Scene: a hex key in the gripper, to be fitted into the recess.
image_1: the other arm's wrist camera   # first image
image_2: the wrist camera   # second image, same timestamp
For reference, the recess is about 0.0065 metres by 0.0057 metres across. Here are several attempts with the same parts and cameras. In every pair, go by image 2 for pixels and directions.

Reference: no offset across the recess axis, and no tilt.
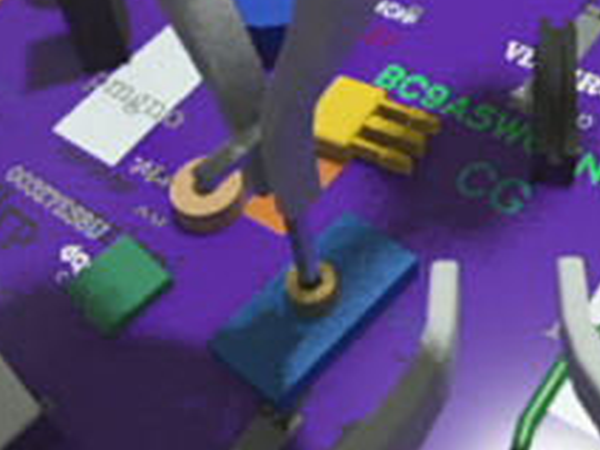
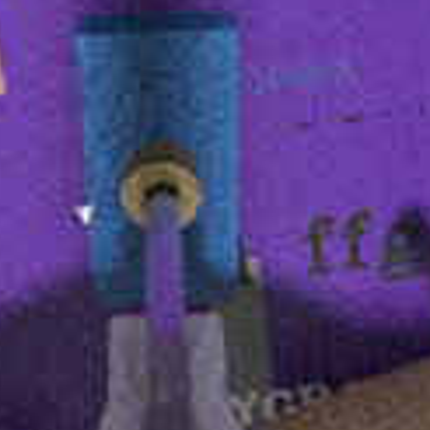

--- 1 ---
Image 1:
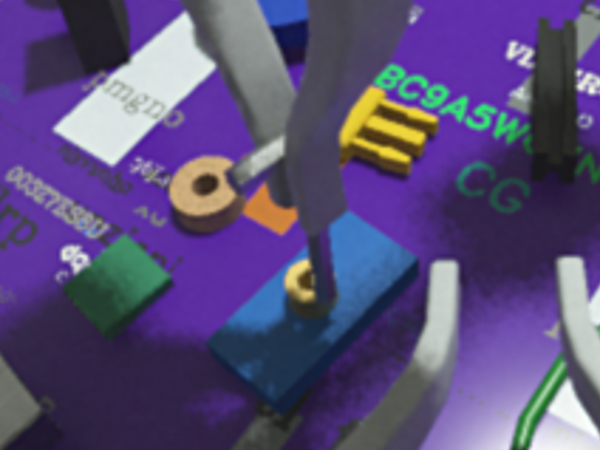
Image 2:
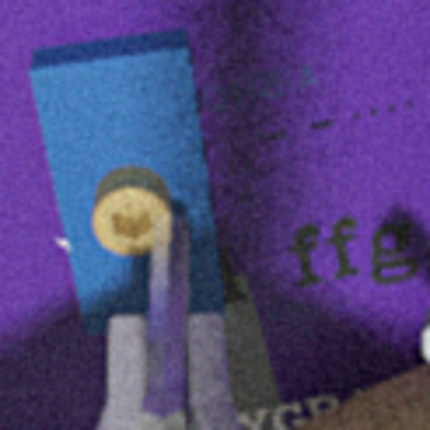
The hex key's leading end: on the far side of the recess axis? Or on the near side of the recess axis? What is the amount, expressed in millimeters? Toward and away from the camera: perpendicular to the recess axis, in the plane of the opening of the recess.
far side, 0.2 mm
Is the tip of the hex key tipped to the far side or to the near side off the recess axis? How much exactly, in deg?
far side, 5 deg
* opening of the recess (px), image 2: x=132, y=224

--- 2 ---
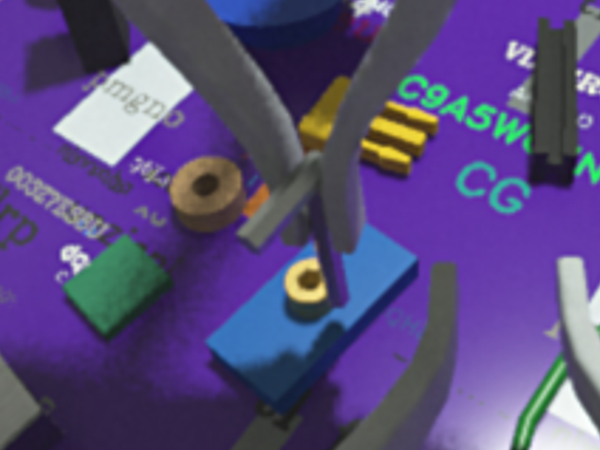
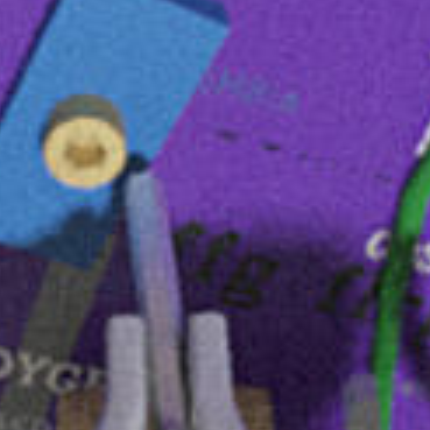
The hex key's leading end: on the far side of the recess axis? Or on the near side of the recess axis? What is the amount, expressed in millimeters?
far side, 4.8 mm
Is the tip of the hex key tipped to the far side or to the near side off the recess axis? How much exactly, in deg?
near side, 5 deg
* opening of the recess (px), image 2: x=85, y=155
